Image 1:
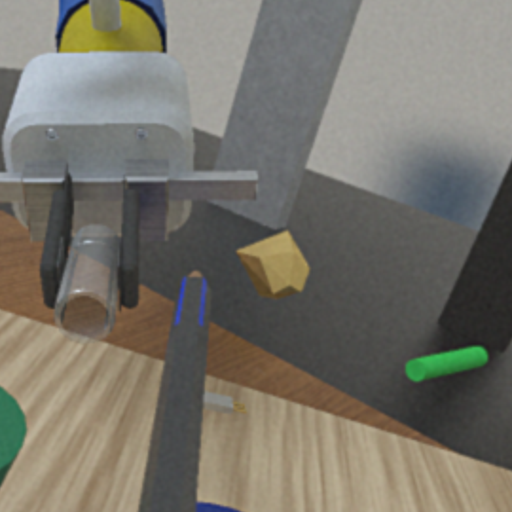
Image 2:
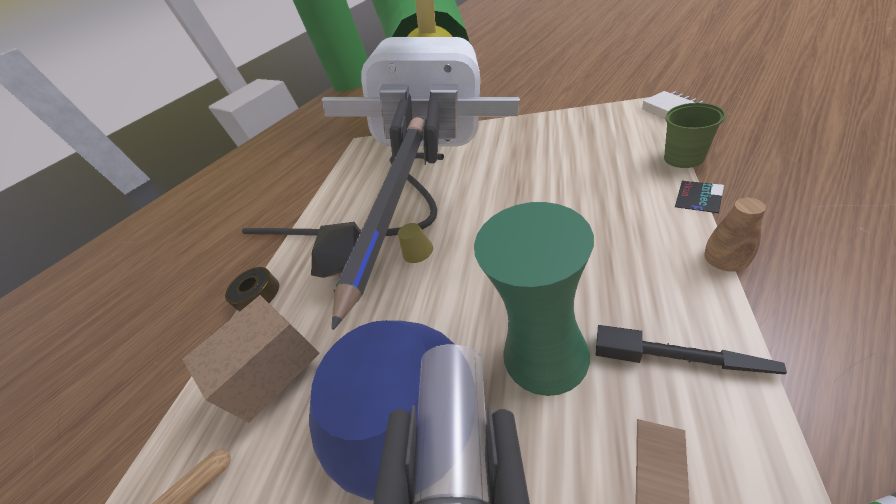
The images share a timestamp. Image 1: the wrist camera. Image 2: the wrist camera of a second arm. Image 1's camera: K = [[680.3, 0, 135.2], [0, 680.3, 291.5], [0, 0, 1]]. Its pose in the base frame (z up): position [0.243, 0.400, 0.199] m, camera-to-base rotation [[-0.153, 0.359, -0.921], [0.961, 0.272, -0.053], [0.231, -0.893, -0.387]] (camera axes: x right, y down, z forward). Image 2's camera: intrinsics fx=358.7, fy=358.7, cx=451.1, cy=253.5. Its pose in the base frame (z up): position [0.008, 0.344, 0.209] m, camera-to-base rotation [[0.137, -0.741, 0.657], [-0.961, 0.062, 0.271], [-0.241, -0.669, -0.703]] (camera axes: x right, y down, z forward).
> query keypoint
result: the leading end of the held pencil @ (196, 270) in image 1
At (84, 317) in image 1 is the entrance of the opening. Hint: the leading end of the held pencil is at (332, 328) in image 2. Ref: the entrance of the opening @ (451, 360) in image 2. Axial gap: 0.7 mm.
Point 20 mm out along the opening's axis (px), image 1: (78, 352)
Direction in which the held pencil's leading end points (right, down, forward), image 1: [0.13, -0.43, 0.89]
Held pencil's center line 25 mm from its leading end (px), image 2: (359, 266)
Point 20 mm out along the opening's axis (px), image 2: (451, 309)
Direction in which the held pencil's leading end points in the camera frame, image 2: [-0.12, 0.69, -0.72]
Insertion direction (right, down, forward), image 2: [0.00, 0.69, -0.73]
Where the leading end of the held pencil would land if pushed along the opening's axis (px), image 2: (332, 330)
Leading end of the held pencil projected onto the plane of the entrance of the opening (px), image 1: (196, 269)
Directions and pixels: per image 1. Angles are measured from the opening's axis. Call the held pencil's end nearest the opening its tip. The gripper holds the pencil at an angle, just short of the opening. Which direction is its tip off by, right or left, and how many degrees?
Right, 7 degrees
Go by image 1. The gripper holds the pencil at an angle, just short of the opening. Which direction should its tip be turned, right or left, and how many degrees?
Left, 7 degrees
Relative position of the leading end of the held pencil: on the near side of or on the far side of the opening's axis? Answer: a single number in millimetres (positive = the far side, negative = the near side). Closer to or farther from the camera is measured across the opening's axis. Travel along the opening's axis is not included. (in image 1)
-17
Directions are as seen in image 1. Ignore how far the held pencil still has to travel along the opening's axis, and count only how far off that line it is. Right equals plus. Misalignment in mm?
33 mm
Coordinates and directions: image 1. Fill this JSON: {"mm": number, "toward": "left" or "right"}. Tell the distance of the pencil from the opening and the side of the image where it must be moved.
{"mm": 33, "toward": "left"}
